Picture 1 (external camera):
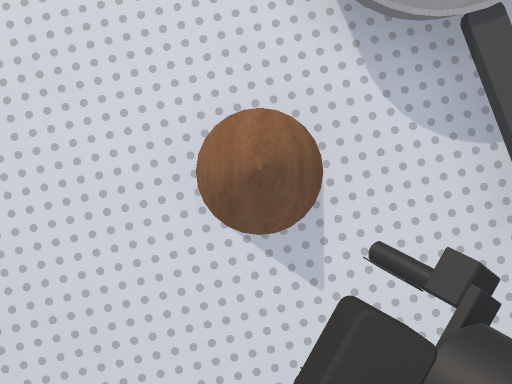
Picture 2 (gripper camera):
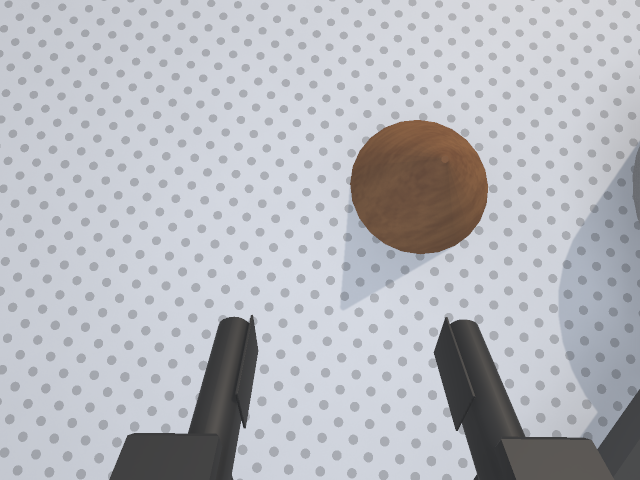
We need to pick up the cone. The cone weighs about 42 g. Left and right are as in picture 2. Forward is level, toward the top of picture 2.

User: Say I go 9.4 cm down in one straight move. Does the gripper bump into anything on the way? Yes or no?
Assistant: Yes
